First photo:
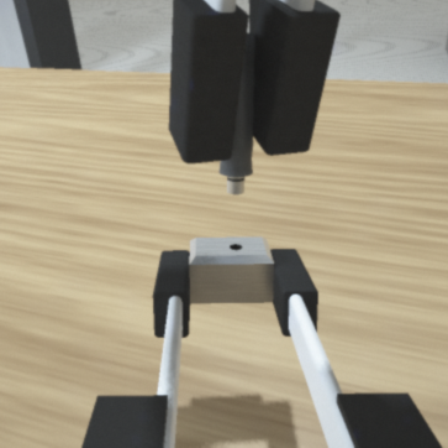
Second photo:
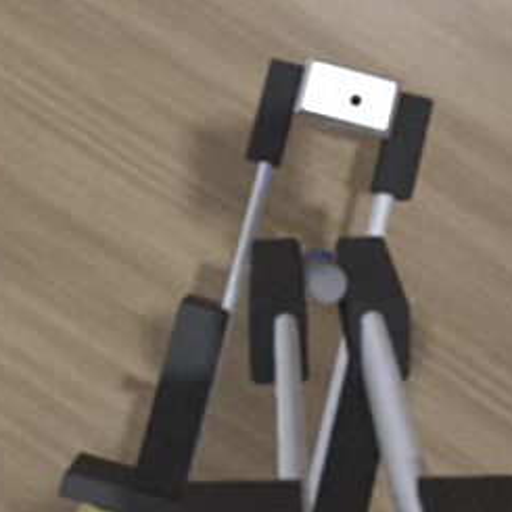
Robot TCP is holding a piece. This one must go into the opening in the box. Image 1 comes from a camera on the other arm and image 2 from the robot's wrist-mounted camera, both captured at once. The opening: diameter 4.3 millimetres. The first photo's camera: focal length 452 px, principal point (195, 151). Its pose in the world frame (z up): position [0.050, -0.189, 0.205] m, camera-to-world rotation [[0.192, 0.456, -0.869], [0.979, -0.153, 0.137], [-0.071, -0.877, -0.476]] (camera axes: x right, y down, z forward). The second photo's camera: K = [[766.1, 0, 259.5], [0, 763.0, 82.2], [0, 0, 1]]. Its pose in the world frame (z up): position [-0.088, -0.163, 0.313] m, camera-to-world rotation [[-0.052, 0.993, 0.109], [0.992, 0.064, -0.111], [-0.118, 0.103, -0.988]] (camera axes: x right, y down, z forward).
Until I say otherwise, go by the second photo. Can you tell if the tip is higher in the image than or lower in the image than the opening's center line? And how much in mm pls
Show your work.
Tip at (312, 262), opening at (355, 100)
Gap along the axis ≈ 34.9 mm
Pushed straight in, it lands at (305, 244)
Its miss has a component of 143.9 px down in the image
Scale that way ≈ 3.75 px/mm
Offset = 143.9 / 3.75 = 38.4 mm
Answer: 38.4 mm lower
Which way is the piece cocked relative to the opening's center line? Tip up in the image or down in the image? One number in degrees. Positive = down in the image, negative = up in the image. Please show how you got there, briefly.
Tip at (312, 262)
30 mm back along its center line: (325, 280)
If it were straight, that would be at (321, 286)
The difference has a component of 5.8 px up in the image
At about 5.62 px/mm, that's 5.8 / 5.62 = 1.0 mm
Its tail end leans asin(1.0 / 30) = 2° that way, so its tip points down in the image
Answer: 2
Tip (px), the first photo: (235, 192)
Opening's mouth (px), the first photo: (235, 247)
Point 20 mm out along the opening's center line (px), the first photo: (236, 189)
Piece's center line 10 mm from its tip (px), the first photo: (236, 147)
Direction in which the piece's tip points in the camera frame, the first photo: [0.01, 0.97, 0.24]
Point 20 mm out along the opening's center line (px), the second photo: (364, 94)
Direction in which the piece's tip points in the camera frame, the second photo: [-0.01, 0.13, 0.99]
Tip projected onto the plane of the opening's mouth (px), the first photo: (234, 328)
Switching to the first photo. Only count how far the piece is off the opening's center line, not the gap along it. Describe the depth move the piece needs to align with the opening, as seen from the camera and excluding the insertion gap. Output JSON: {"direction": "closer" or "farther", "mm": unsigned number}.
{"direction": "farther", "mm": 40.7}
